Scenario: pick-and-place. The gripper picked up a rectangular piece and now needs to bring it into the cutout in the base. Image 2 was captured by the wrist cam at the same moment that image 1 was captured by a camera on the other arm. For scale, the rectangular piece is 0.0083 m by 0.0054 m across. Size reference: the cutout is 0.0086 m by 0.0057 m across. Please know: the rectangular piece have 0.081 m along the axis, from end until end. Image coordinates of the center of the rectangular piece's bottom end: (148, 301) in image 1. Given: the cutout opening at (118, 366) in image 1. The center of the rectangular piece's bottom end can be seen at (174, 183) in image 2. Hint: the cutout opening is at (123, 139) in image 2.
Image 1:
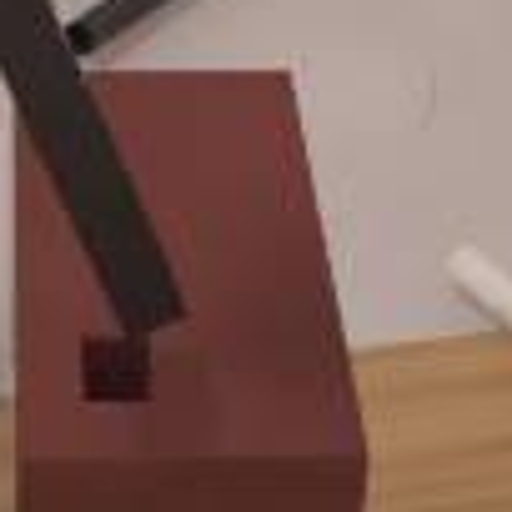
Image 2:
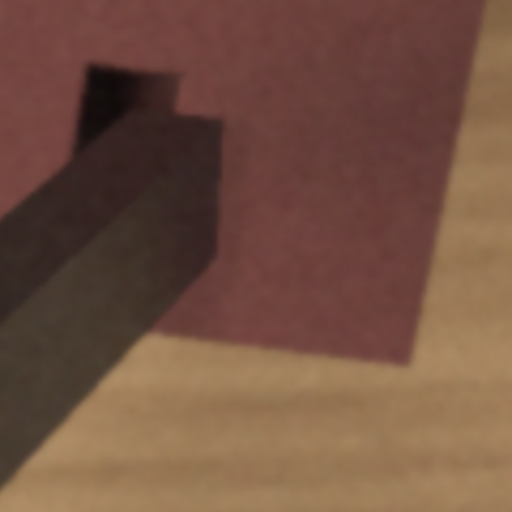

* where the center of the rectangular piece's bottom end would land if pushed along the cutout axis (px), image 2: (161, 146)
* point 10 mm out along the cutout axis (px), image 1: (120, 270)
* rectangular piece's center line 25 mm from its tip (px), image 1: (36, 57)
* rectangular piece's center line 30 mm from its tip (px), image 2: (17, 332)
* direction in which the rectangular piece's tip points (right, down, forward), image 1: [0.32, 0.75, 0.58]
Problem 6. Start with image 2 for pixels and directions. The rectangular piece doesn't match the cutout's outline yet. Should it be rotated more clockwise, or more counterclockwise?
It should be rotated more clockwise.
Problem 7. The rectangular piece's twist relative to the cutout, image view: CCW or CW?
CCW
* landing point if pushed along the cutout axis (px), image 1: (146, 367)
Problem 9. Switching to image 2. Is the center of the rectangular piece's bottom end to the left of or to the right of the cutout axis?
right
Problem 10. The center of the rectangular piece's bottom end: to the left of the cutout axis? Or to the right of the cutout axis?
right
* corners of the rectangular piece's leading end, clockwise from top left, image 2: (132, 109), (223, 118), (217, 257), (127, 247)
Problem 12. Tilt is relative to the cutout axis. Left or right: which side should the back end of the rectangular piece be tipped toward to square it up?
Right
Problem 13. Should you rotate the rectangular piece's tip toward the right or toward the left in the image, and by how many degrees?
Toward the left, 19°
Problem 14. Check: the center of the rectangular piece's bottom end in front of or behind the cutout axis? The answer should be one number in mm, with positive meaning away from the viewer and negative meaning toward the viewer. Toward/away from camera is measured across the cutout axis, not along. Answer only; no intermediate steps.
1.2
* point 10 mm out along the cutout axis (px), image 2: (140, 193)
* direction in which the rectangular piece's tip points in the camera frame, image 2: [0.37, -0.22, 0.90]
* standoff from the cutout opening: 6.9 mm
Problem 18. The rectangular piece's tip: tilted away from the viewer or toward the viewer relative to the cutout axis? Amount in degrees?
away, 11 deg
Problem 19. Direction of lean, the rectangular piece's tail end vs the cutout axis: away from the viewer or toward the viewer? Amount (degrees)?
toward, 11 deg
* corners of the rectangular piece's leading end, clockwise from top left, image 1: (109, 287), (168, 262), (188, 316), (127, 341)
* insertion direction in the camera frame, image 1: [-0.05, 0.81, 0.58]
